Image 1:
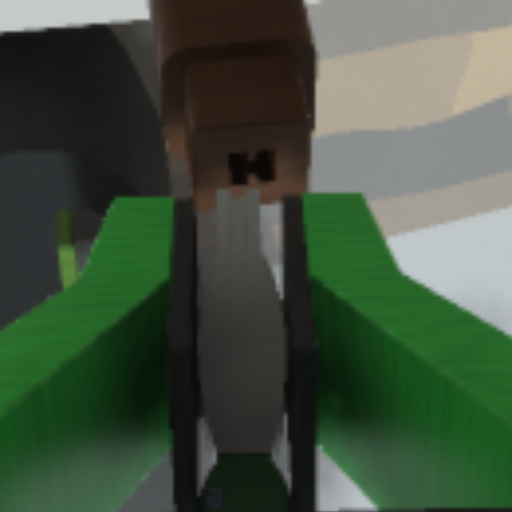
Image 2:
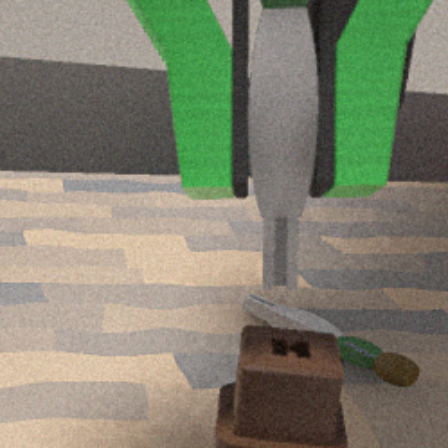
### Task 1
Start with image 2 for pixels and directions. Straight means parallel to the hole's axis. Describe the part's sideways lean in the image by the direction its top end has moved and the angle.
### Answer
Left, 6°

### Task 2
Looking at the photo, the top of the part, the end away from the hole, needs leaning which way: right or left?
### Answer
right

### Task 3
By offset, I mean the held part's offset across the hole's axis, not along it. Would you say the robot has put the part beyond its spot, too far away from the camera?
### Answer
Yes

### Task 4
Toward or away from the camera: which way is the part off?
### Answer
Away from the camera

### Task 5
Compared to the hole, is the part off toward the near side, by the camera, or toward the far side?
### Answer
Toward the far side, 2.5 mm.

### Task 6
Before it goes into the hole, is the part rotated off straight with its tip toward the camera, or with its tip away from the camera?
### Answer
It's rotated with its tip toward the camera.

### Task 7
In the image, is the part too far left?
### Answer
Yes

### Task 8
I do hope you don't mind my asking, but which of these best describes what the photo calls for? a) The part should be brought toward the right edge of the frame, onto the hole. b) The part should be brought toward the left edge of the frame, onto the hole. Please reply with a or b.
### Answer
a

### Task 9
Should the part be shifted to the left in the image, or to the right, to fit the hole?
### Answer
It should be shifted to the right.
